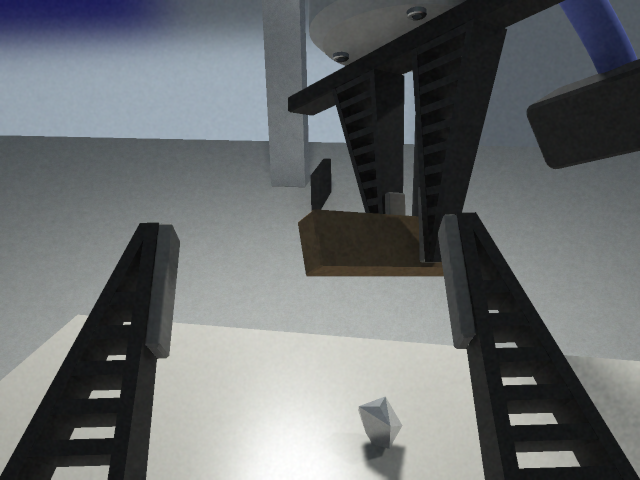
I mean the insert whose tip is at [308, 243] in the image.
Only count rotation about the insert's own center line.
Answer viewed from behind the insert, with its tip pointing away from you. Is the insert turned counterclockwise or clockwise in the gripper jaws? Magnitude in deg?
Clockwise, 17°
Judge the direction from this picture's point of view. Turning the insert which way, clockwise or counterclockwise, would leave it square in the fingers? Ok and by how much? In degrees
Clockwise, 17°
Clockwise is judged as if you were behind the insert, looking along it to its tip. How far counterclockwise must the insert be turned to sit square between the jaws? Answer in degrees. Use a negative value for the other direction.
17
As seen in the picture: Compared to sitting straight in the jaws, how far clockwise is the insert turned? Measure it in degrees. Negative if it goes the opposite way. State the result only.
-17
